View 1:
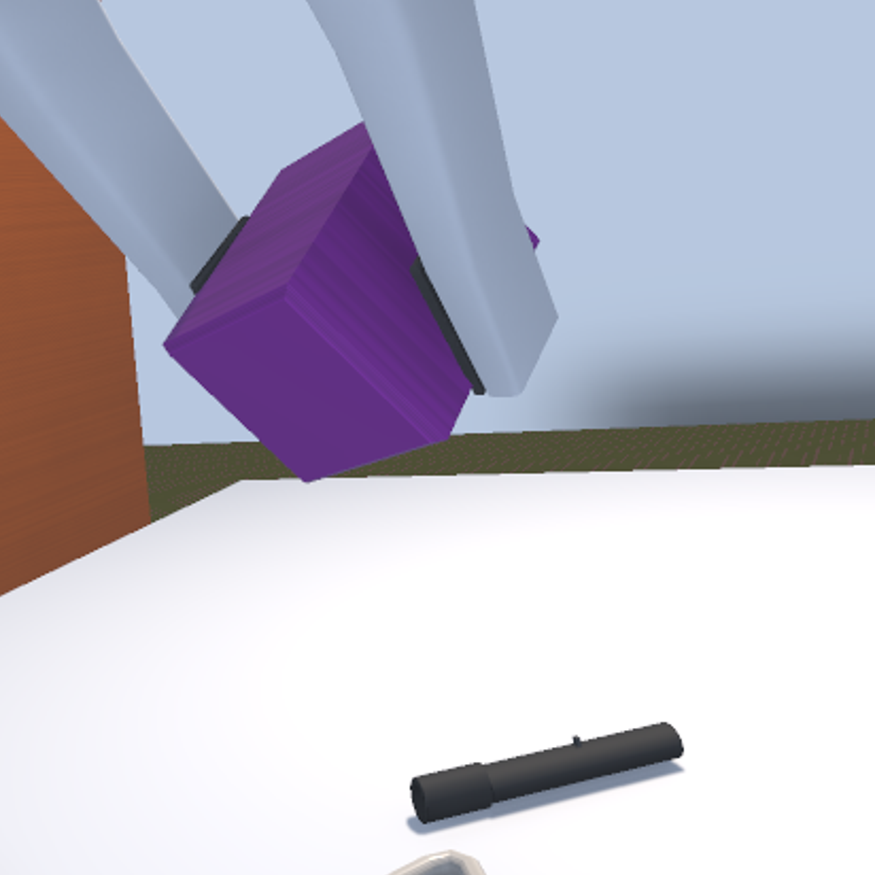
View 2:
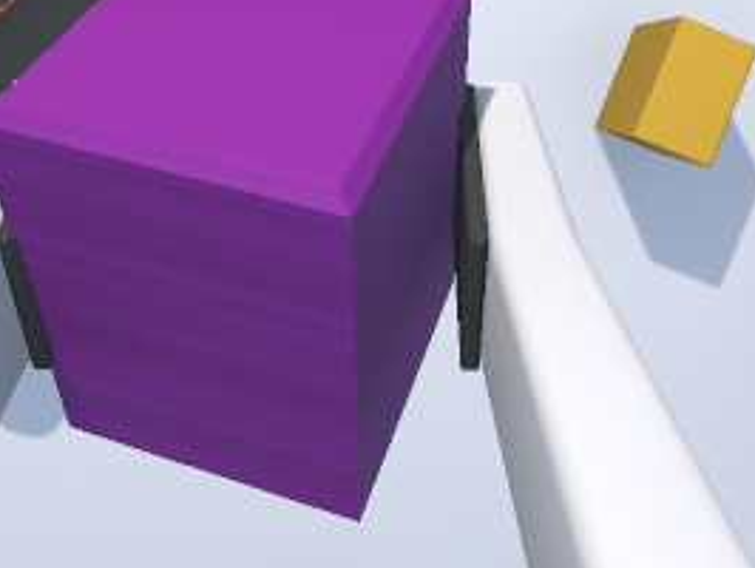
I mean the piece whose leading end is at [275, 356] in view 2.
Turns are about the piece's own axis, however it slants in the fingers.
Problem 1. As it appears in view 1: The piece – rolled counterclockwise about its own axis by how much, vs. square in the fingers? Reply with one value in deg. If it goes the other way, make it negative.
18.8
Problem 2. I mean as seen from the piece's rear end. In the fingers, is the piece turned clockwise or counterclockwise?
clockwise
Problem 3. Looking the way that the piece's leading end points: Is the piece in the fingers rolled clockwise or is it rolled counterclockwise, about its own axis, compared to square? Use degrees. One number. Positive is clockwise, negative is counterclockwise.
18.8
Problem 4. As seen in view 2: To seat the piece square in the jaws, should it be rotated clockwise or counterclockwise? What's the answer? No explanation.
counterclockwise
